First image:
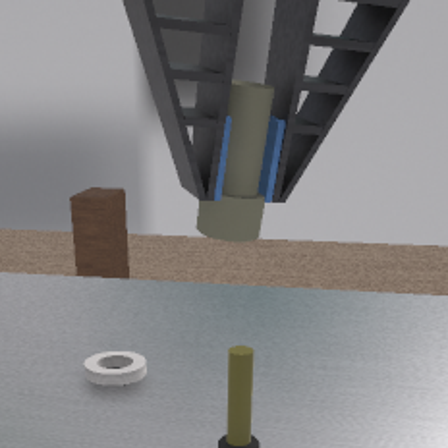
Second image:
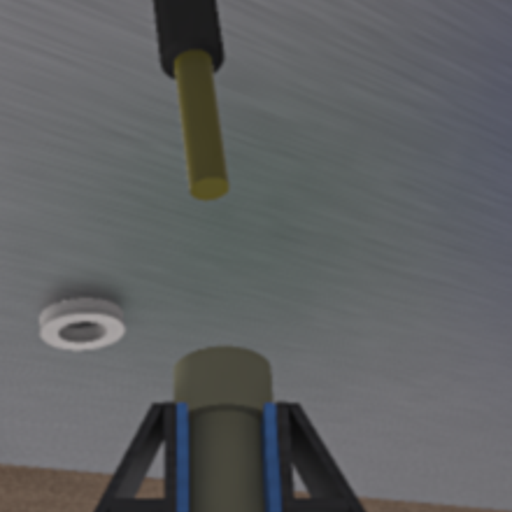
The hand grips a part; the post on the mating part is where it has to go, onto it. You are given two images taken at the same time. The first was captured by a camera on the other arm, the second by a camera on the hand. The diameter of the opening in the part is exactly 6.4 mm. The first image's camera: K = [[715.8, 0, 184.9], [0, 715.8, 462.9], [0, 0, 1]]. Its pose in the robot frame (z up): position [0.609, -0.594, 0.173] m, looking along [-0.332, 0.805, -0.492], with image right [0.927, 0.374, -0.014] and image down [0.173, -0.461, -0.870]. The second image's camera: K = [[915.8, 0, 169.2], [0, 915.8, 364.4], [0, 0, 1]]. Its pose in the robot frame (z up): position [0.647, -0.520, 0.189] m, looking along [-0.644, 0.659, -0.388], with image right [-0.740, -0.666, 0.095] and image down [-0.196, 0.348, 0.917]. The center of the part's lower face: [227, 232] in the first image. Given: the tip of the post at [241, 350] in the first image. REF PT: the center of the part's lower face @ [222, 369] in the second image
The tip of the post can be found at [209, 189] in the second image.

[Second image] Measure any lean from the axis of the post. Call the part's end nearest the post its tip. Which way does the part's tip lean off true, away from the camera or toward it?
Away

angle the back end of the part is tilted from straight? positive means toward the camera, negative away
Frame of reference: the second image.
+7°

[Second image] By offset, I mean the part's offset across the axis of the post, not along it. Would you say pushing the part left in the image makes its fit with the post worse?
Yes

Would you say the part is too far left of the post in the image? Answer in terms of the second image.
Yes

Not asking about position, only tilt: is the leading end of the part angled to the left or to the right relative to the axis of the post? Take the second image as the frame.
right

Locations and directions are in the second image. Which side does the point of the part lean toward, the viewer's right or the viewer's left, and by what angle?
The viewer's right, 5°

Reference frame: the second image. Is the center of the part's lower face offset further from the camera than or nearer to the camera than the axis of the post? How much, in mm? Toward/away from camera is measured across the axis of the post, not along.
further, 10 mm

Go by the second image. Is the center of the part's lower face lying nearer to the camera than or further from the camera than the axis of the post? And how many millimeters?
further, 10 mm
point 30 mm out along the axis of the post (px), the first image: [244, 215]
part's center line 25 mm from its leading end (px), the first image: [245, 111]
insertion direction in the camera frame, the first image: [0.01, 0.87, 0.49]
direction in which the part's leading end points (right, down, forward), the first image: [-0.11, 0.83, 0.55]
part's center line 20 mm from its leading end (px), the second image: [226, 498]
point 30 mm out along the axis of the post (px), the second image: [234, 377]
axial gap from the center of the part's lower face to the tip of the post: 24 mm
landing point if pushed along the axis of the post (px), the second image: [203, 226]
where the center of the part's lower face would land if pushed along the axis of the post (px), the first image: [226, 336]

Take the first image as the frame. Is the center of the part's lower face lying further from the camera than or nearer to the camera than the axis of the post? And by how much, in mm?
further, 10 mm

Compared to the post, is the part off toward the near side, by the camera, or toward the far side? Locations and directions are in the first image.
Toward the far side, 10 mm.
